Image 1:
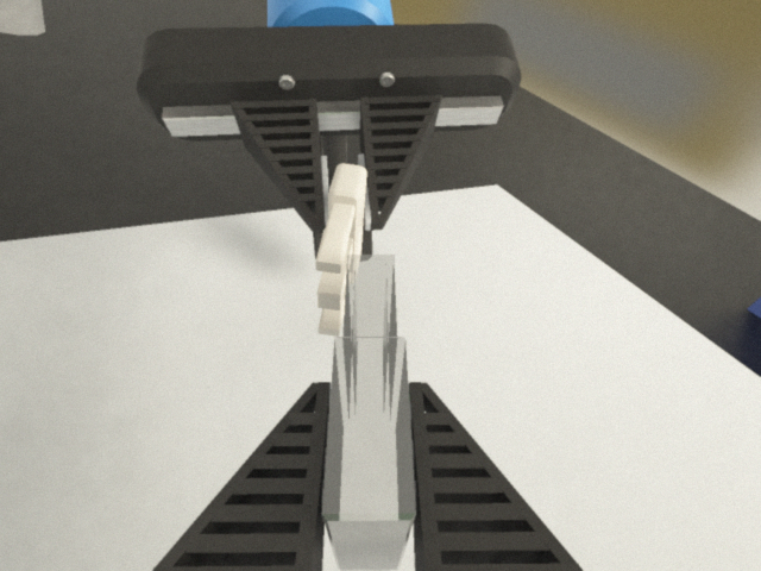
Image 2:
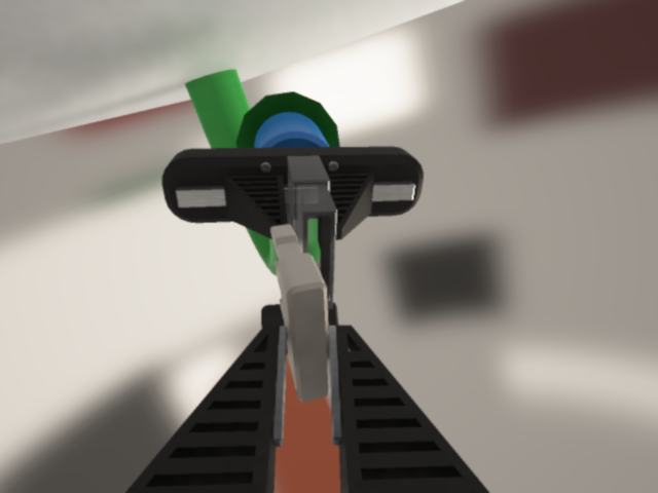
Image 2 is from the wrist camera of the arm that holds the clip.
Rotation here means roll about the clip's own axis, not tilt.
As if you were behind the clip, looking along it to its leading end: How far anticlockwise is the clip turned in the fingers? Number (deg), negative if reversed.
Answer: 4
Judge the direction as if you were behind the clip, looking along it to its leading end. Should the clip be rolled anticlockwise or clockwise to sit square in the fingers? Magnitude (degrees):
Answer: 4° clockwise
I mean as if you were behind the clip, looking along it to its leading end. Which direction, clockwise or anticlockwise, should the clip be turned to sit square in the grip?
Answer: clockwise
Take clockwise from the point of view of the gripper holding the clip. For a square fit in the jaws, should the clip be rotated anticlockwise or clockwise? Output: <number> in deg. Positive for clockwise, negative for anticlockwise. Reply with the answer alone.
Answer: 4
